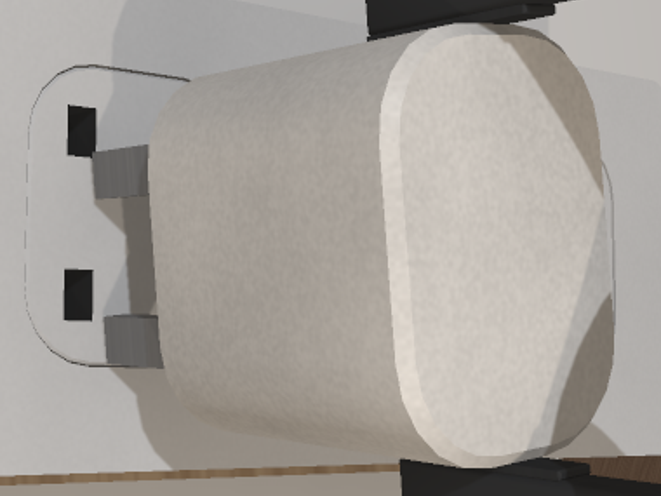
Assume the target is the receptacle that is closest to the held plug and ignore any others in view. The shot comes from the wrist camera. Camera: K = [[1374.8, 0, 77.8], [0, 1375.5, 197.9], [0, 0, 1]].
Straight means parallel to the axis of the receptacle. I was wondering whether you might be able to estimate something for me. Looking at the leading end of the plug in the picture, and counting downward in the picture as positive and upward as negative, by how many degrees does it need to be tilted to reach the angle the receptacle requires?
+1.9°

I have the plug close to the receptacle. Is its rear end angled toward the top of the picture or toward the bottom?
Bottom

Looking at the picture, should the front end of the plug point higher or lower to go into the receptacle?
lower

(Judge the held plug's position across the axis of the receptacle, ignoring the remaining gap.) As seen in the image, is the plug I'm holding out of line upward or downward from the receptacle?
downward

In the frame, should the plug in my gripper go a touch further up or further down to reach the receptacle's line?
up

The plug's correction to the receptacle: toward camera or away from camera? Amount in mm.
Toward camera, 4 mm.

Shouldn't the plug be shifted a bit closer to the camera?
Yes

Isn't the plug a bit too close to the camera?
No

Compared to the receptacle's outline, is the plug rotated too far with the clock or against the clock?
against

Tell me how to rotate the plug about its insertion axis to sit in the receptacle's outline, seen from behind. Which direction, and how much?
Clockwise, 7.4 degrees
